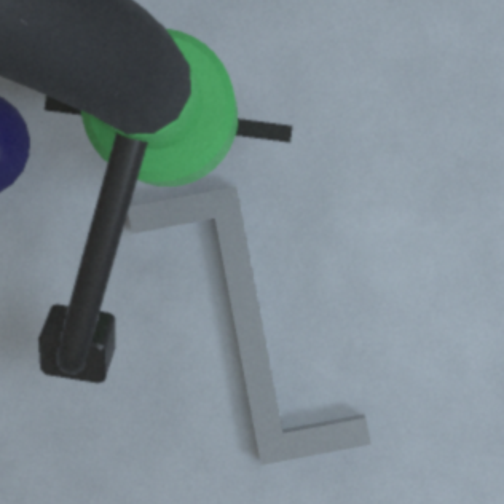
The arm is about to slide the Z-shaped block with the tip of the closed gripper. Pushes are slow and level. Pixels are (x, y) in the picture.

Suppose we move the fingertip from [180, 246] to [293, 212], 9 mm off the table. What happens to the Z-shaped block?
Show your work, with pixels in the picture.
In the picture, it goes mostly right.
The center of mass is at [249, 324].
The push's line passes above the center of mass.
Pushing right, above the center of mass, turns it clockwise.
Answer: It slides, and turns clockwise by about 25° (seen from above).
